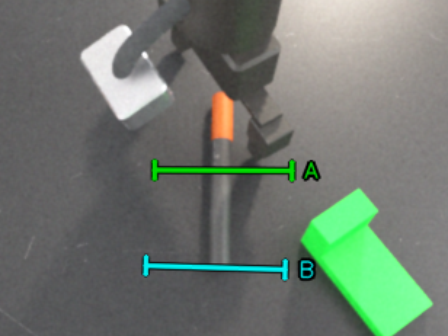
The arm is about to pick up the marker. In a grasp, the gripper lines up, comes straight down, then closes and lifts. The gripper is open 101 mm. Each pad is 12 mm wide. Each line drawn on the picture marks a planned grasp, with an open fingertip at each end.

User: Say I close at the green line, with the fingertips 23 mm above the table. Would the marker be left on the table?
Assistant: Yes.
